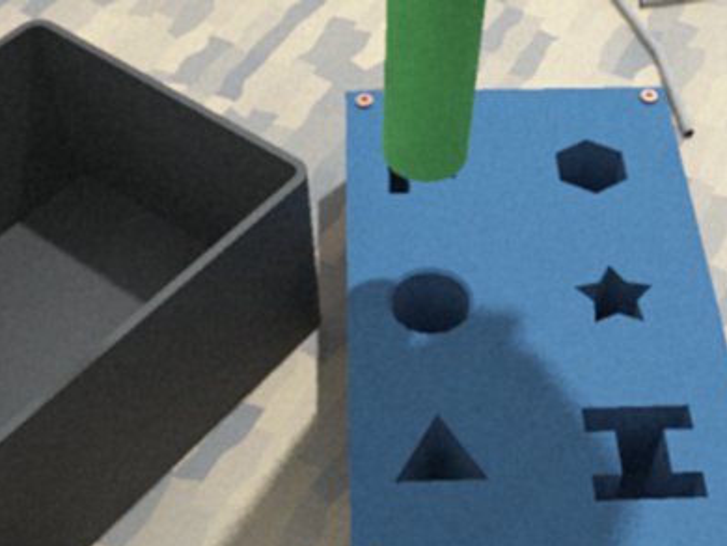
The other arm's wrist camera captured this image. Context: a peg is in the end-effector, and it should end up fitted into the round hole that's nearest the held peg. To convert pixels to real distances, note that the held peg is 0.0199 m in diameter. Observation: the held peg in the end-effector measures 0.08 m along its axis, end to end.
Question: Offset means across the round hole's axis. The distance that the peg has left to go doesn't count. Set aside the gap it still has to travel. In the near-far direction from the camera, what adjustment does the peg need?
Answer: Move it nearer the camera.

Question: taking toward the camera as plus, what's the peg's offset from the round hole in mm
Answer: -13 mm

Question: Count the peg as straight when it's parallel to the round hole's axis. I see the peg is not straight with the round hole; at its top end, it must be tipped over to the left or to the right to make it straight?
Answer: It must be tipped to the left.

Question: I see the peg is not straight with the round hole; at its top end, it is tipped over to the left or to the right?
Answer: It is tipped to the right.

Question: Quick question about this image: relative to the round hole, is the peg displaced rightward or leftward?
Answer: It's displaced leftward.

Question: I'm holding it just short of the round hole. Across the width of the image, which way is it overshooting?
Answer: To the left.

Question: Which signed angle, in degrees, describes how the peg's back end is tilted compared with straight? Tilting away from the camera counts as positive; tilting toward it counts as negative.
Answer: -2°

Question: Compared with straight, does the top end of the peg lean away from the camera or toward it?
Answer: toward
